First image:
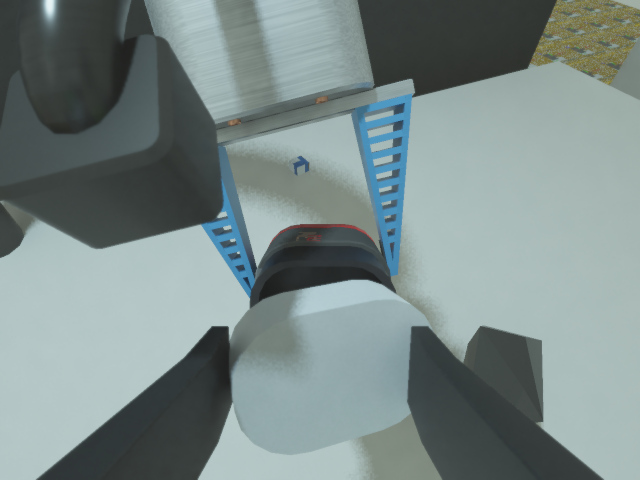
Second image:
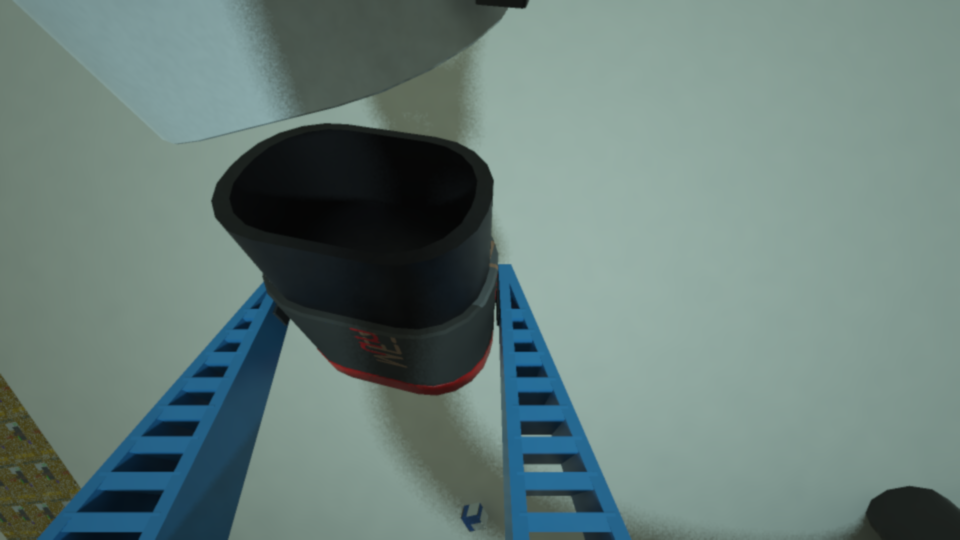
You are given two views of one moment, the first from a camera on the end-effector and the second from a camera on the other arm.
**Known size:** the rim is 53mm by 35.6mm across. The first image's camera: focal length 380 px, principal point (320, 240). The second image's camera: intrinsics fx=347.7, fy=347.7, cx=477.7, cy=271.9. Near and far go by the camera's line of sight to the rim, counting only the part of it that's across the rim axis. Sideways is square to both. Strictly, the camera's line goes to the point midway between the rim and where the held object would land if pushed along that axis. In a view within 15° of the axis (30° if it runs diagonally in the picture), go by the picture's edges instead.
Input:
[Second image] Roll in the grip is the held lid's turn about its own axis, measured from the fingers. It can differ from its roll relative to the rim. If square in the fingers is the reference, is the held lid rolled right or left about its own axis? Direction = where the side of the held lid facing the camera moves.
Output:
right
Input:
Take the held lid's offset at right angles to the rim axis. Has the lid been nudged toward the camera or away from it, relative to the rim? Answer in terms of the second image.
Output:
Away from it
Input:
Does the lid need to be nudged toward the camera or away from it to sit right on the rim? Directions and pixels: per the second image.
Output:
Toward it
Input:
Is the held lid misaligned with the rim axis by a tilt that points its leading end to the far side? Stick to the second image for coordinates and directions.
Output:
no
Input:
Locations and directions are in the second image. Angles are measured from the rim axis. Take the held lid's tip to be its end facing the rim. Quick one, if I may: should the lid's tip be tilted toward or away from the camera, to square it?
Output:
Away
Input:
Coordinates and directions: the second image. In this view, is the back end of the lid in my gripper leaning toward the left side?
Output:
Yes
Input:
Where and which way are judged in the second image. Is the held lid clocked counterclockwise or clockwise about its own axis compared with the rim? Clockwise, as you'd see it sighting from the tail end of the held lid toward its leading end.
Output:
counterclockwise
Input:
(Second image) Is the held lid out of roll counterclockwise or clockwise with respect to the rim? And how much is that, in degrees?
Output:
counterclockwise, 5°
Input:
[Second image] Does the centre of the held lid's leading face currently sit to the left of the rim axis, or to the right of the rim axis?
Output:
right
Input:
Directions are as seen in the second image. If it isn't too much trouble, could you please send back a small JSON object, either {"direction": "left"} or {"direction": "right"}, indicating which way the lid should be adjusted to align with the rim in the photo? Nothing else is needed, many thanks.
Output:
{"direction": "left"}
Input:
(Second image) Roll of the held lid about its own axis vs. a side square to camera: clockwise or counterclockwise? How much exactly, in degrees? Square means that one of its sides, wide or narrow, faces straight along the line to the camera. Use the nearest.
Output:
clockwise, 34°
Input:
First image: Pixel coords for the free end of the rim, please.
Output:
(323, 308)
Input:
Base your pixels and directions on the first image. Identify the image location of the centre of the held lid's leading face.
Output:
(322, 346)
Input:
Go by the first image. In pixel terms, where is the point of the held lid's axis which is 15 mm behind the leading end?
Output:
(338, 371)
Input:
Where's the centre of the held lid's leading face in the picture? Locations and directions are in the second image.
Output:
(330, 55)
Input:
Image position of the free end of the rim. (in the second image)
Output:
(355, 181)
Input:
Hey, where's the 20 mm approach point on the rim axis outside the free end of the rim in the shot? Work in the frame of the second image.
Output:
(316, 72)
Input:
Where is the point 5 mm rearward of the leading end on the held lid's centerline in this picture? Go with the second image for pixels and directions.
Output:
(308, 16)
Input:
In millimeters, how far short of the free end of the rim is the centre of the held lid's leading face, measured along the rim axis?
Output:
20.8 mm
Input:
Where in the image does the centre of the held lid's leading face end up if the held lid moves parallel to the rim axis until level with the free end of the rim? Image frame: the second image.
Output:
(366, 170)
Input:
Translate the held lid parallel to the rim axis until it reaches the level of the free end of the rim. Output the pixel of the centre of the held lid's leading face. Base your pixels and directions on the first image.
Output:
(321, 318)
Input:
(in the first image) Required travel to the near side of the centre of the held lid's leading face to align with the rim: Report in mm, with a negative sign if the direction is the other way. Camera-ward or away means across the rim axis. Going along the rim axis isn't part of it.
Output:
3.7
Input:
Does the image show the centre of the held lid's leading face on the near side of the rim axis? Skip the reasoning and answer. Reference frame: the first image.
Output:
no
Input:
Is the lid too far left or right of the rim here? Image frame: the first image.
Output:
left
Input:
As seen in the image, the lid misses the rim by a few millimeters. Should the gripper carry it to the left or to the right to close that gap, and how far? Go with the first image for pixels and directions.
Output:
To the right, 0.6 mm
